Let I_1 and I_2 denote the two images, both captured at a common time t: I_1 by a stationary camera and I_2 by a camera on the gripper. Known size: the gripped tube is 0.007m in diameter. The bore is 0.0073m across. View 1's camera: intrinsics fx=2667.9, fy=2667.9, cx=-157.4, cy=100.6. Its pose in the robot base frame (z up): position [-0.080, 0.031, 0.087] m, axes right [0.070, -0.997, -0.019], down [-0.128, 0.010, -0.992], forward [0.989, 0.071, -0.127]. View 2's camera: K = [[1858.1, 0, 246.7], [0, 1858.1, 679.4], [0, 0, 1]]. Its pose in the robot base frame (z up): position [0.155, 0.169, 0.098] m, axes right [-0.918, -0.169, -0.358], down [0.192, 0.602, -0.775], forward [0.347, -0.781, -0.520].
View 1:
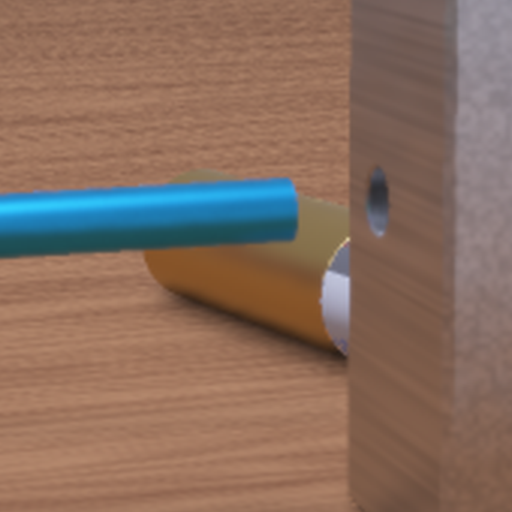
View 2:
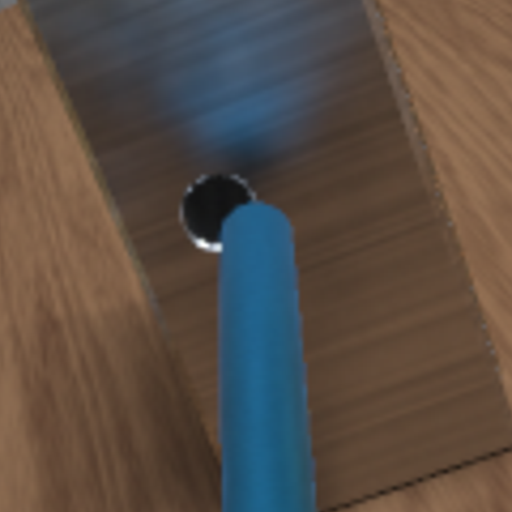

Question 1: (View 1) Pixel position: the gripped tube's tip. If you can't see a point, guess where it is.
(289, 209)
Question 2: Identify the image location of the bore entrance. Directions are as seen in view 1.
(377, 200)
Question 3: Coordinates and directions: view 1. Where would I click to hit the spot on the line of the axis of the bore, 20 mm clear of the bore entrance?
(200, 207)
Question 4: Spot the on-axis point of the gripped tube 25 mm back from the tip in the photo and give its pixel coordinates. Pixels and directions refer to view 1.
(62, 222)
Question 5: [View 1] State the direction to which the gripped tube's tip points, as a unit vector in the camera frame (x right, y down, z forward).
[0.99, -0.05, 0.11]
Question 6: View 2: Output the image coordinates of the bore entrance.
(219, 212)
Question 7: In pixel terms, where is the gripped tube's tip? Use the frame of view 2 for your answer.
(256, 237)
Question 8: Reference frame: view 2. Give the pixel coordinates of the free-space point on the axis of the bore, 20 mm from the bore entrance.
(221, 285)
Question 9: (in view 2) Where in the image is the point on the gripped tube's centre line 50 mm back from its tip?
(268, 490)
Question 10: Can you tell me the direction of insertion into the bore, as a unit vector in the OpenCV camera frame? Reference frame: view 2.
[-0.02, -0.55, 0.83]
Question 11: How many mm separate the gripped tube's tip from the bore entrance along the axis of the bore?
11.2 mm
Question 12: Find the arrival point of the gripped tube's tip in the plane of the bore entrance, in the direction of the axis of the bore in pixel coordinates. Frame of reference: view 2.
(253, 199)
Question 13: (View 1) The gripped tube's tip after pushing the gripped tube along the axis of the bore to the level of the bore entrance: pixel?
(388, 205)
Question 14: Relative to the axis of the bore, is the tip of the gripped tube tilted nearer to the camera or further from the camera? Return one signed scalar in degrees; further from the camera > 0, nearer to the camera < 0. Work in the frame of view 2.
-1
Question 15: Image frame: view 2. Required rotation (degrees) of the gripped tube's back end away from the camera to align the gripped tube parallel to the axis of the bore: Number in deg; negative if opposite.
-1
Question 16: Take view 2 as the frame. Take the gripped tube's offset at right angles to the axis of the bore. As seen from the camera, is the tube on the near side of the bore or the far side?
near
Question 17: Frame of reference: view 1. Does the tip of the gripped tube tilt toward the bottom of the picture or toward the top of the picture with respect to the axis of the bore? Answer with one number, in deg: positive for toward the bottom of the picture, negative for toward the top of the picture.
-1
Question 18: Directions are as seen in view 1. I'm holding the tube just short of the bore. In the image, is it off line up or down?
down
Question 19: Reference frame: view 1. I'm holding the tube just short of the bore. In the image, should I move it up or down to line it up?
up
